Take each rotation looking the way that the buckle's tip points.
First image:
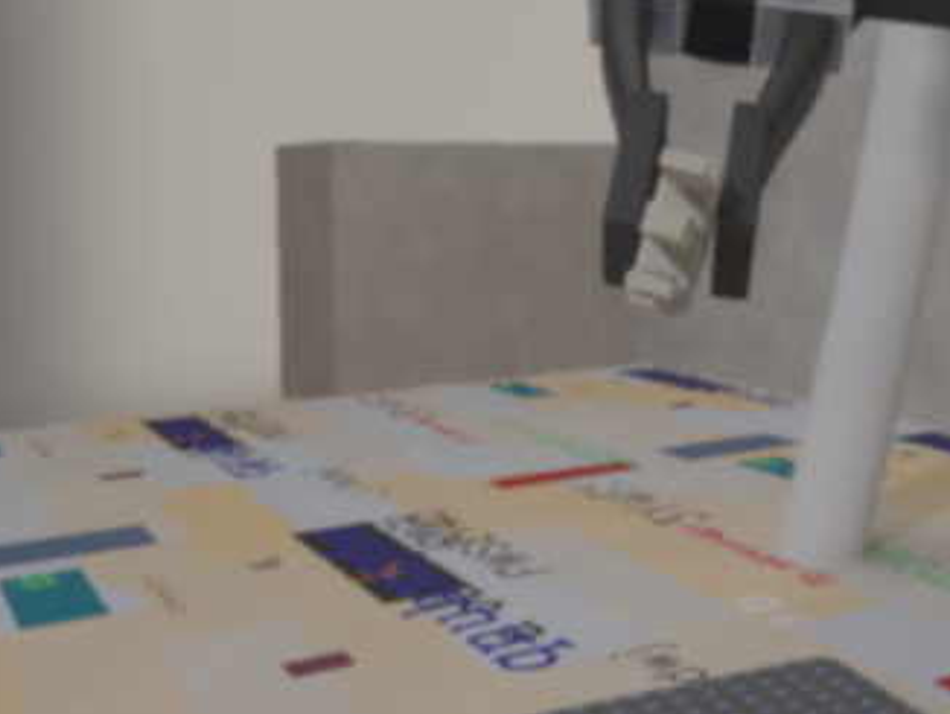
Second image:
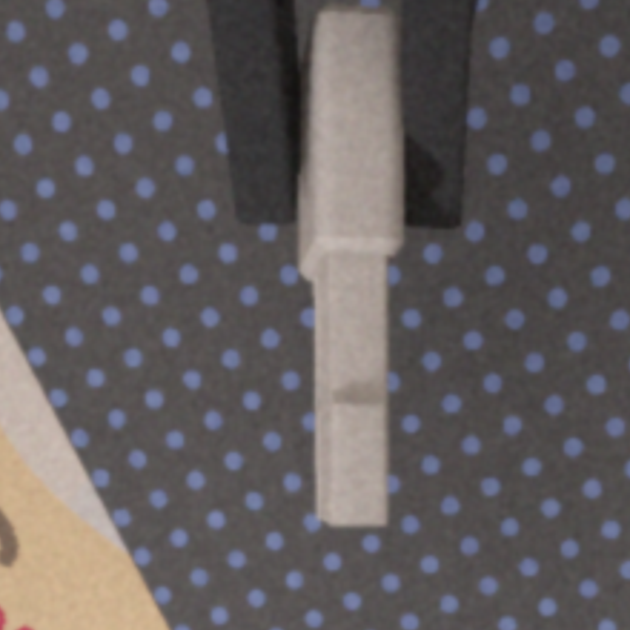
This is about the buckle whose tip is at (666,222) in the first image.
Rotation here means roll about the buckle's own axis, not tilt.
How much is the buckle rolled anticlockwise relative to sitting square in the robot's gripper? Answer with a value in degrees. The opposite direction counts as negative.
9
